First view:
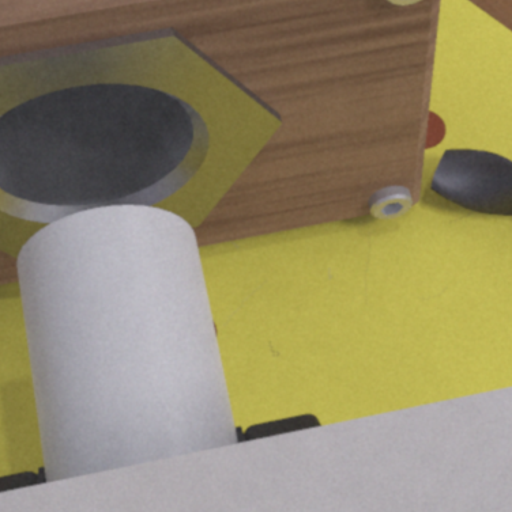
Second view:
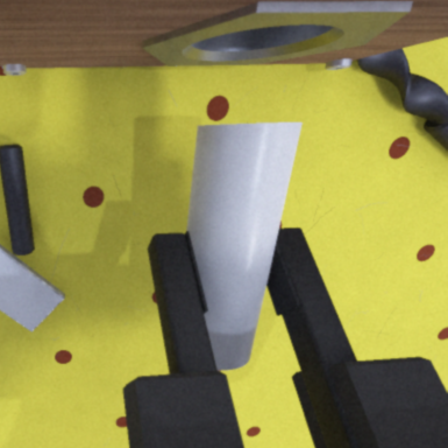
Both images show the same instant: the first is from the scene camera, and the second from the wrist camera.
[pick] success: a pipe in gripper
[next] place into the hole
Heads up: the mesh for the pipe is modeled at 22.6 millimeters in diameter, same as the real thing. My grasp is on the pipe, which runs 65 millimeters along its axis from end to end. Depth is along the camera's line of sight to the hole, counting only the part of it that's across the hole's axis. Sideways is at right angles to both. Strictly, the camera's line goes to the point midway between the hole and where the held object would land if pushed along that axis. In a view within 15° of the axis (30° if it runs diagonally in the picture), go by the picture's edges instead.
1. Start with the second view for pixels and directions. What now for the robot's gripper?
It's lined up and straight, so push it straight in.
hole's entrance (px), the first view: (90, 157)
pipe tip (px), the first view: (107, 254)
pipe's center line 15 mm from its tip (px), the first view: (125, 359)
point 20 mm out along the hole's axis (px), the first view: (113, 287)
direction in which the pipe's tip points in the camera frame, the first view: [-0.22, -0.83, 0.51]
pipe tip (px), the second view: (246, 124)
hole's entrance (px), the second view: (255, 46)
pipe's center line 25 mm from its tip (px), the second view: (230, 224)
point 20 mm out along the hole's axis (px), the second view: (240, 141)
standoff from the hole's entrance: 16.1 mm
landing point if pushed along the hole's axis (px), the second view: (259, 44)
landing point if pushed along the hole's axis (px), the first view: (89, 151)
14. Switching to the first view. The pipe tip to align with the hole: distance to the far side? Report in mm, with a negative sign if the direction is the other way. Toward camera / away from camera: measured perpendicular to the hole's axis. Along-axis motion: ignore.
+1.4
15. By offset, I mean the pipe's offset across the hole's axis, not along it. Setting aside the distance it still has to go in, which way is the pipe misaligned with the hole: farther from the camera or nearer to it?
Nearer
